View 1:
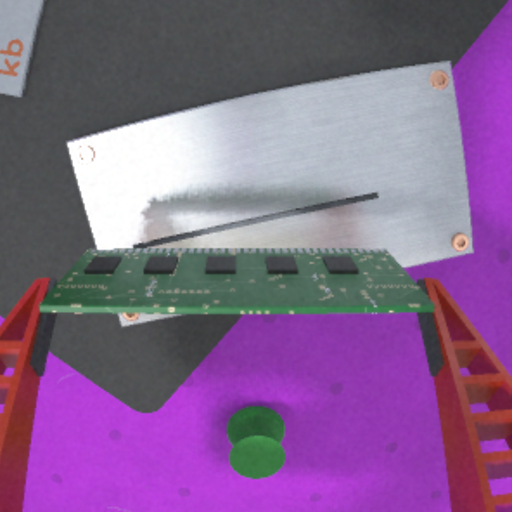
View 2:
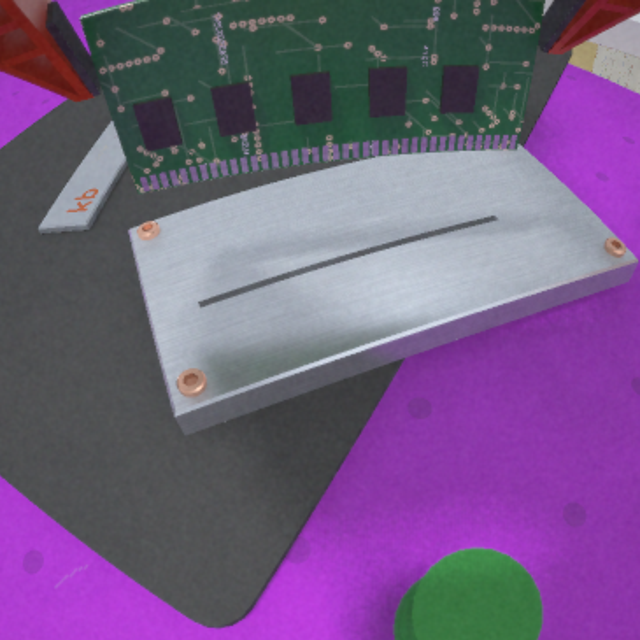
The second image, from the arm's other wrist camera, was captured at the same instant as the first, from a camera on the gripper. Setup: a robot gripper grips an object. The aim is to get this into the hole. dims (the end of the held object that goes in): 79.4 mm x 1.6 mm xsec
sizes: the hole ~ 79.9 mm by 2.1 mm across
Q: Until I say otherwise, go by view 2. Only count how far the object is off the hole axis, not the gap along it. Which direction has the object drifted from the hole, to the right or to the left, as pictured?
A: It has drifted to the left.

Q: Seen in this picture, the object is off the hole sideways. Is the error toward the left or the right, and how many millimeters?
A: Toward the left, 5.3 mm

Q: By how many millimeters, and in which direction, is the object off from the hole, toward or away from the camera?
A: 2.2 mm toward the camera

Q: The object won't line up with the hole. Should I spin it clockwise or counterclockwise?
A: Spin it 13° counterclockwise.
